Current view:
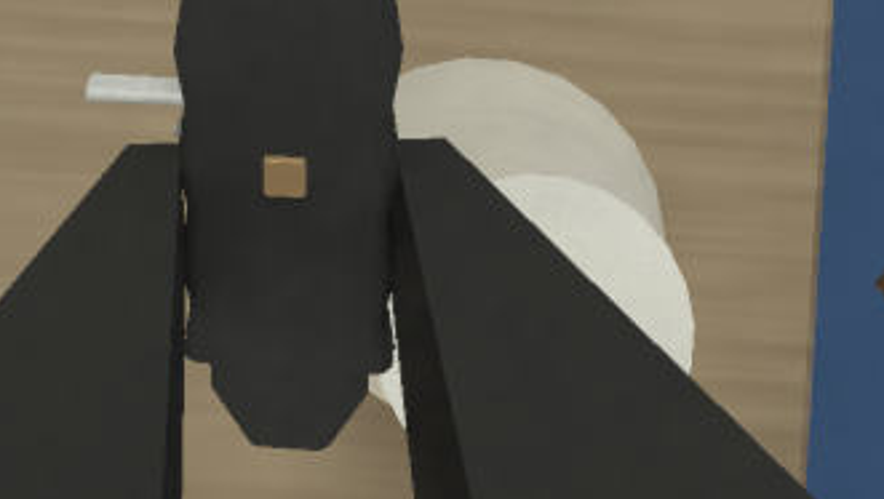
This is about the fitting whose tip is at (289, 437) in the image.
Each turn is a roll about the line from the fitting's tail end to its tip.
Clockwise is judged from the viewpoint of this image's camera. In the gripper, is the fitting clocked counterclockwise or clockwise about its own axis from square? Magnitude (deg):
Clockwise, 8°
